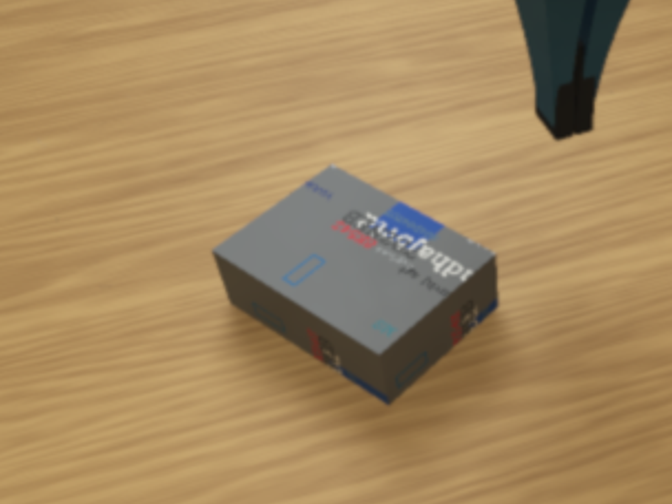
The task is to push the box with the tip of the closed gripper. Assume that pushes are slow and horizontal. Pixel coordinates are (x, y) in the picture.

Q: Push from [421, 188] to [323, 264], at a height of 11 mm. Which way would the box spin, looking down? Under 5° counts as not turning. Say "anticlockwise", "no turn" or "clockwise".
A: anticlockwise
